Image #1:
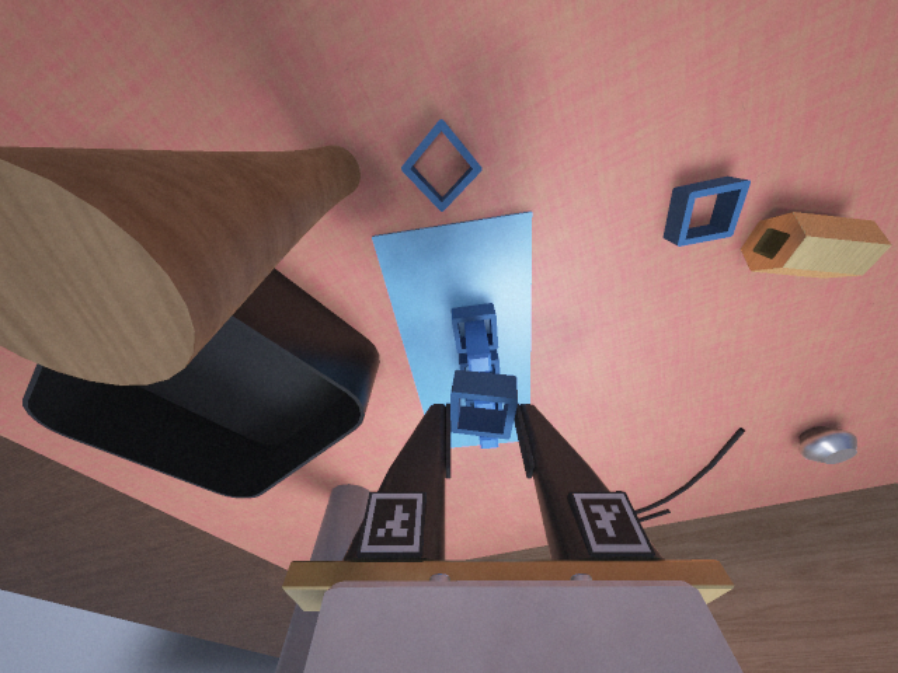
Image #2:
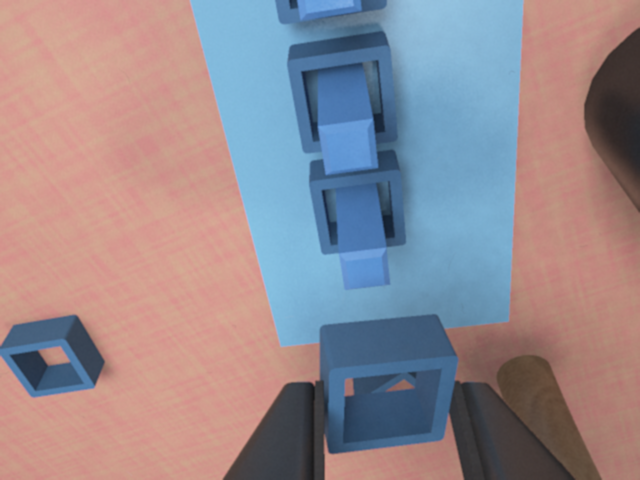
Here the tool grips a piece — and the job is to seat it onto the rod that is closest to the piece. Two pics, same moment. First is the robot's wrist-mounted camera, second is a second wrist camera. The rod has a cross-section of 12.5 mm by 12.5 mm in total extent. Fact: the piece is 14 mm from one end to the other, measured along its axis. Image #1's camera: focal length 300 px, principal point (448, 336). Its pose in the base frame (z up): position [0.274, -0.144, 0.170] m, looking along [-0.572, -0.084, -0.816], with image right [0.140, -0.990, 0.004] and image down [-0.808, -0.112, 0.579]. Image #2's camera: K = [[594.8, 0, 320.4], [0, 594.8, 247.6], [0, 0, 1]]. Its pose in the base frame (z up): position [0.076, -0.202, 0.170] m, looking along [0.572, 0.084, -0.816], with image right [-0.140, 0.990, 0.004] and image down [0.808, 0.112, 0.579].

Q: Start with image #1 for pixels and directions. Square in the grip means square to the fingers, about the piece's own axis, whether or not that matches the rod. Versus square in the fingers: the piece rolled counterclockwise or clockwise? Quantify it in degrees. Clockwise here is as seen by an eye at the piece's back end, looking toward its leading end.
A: 0°
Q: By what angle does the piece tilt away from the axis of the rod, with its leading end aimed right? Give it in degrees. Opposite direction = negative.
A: +8
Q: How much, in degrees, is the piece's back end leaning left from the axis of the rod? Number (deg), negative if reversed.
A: +8
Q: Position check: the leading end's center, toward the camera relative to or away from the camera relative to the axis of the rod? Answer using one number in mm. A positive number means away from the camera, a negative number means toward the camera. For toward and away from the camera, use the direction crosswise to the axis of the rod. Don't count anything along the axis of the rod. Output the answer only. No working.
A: -6
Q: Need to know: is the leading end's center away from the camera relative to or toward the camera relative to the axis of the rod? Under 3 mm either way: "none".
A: toward
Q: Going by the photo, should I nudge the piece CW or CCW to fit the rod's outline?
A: Nudge it 9° CCW.
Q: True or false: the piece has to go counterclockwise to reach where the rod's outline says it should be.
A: True.
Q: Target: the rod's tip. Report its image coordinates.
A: (479, 365)
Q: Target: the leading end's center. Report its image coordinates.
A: (483, 393)
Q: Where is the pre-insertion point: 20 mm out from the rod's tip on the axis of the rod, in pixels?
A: (483, 391)
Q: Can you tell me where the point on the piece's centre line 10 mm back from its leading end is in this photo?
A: (482, 410)
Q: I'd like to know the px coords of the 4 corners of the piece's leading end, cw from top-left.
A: (454, 369), (517, 375), (509, 415), (453, 409)
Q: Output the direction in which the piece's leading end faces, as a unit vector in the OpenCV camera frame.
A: [0.14, -0.59, 0.79]
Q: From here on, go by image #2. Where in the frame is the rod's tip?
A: (365, 273)
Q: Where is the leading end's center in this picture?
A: (376, 362)
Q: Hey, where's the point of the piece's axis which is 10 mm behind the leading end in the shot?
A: (386, 394)
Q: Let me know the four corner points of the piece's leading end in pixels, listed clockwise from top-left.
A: (319, 324), (438, 312), (426, 396), (319, 408)
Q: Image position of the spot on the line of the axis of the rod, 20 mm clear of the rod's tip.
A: (370, 324)
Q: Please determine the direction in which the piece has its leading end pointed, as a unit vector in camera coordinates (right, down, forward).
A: [-0.15, -0.55, 0.82]
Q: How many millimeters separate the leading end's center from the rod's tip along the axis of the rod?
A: 27 mm
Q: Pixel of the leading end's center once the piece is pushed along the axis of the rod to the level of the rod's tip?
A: (368, 290)
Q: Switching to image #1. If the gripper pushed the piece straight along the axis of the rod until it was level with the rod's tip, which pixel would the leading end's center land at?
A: (478, 356)
